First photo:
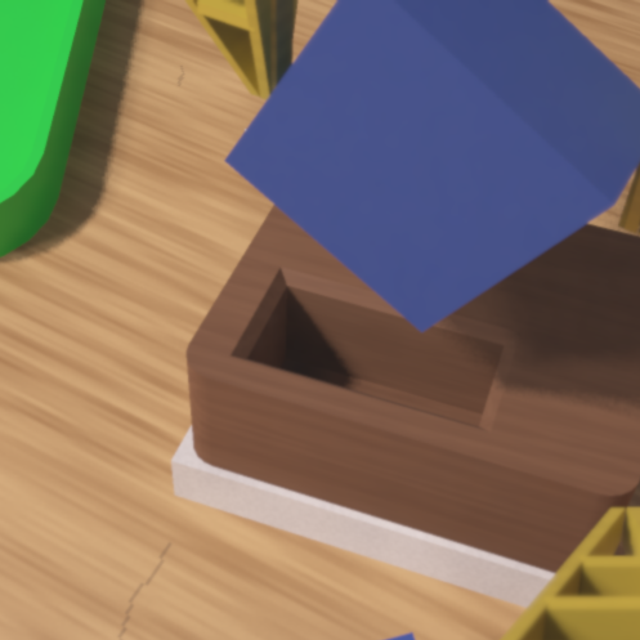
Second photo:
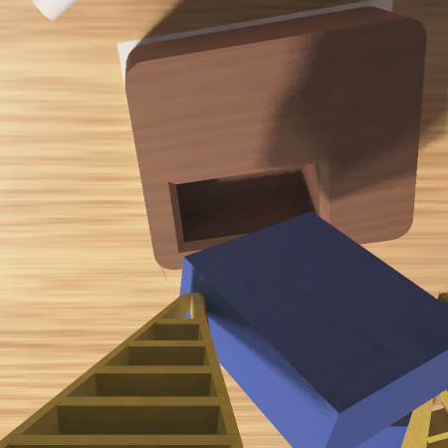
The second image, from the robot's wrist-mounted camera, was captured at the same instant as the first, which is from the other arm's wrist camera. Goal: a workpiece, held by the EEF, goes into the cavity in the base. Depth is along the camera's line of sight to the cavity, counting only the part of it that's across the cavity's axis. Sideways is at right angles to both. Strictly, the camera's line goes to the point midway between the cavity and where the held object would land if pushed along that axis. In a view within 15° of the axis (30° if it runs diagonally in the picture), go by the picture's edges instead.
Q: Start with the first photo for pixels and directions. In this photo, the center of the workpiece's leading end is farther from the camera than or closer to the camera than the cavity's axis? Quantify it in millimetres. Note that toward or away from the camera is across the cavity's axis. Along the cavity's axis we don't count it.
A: farther, 1.3 mm

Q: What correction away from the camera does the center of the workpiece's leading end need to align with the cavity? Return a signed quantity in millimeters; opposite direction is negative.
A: -1.3

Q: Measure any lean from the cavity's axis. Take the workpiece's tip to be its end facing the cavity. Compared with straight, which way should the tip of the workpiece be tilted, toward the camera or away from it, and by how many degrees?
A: Toward the camera, 20°

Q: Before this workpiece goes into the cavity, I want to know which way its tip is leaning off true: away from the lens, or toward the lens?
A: Away from the lens

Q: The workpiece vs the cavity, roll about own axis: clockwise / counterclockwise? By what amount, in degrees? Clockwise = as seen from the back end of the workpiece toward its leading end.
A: clockwise, 9°

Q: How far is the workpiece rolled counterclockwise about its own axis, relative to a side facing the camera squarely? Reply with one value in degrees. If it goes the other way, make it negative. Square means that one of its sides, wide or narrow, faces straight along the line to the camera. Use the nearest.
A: +6

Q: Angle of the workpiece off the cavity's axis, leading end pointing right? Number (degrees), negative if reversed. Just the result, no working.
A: -24

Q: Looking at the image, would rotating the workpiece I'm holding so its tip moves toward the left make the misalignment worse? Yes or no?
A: Yes
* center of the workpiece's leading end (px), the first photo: (354, 210)
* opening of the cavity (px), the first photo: (378, 343)
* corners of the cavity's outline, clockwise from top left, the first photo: (287, 277), (506, 337), (480, 418), (246, 350)
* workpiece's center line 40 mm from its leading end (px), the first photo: (509, 58)
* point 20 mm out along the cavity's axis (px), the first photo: (389, 251)
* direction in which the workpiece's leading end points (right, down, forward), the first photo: [-0.43, 0.31, 0.85]
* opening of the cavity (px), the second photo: (250, 207)
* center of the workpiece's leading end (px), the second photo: (246, 261)
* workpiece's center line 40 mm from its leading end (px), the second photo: (388, 388)
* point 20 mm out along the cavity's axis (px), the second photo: (266, 244)
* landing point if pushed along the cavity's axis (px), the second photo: (229, 210)
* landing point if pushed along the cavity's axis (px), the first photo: (343, 334)
